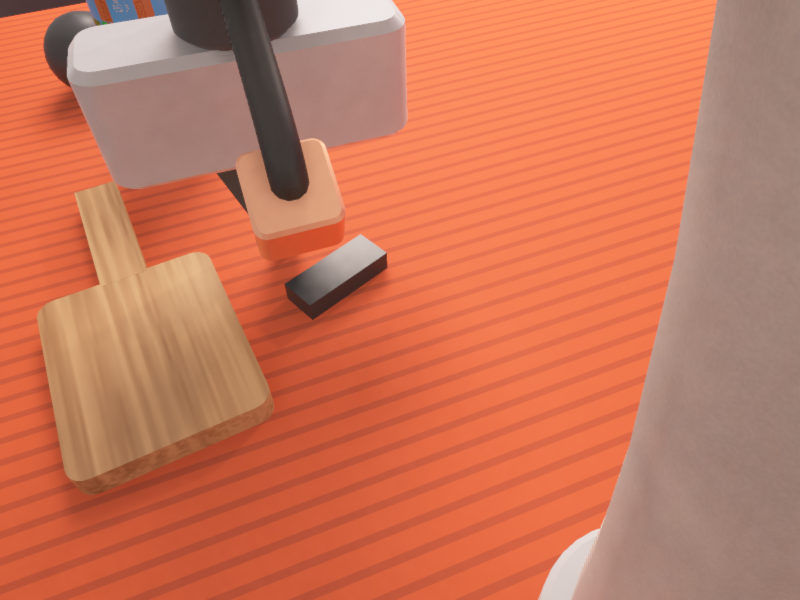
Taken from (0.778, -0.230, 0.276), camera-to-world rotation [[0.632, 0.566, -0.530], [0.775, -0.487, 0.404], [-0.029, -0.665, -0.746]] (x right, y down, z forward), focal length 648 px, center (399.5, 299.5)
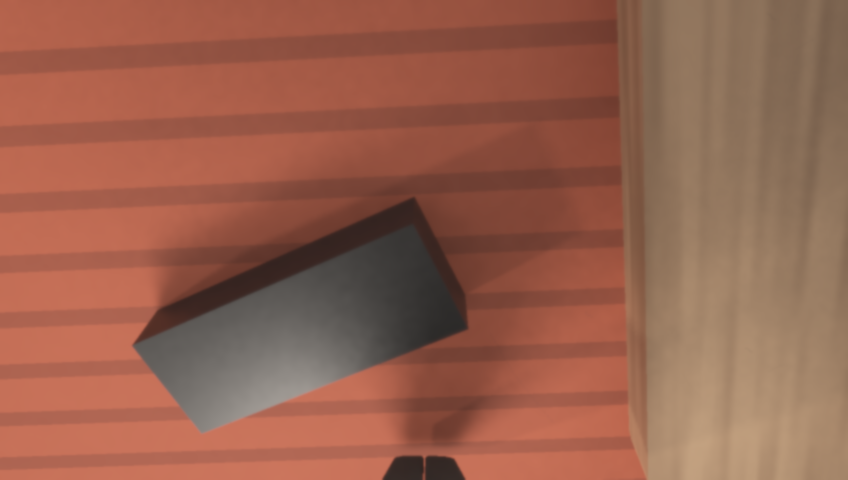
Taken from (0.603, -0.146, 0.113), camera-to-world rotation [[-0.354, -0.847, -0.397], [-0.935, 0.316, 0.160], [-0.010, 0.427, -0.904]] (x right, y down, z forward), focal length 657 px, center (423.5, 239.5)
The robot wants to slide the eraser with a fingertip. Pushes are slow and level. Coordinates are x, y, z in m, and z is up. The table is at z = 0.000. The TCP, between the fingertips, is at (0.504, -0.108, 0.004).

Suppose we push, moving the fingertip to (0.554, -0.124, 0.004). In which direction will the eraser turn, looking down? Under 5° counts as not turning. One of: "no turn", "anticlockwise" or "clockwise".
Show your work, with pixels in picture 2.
The push goes from (424, 464) to (410, 248).
In picture 2, it goes mostly up.
The center of mass is at (304, 319). Projected to the push's height, it's at (306, 313).
The push's line passes right of the center of mass.
Pushing up, right of the center of mass, turns it counterclockwise.
Answer: anticlockwise

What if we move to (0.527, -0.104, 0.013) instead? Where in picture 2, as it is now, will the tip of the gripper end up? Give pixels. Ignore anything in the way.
(365, 419)
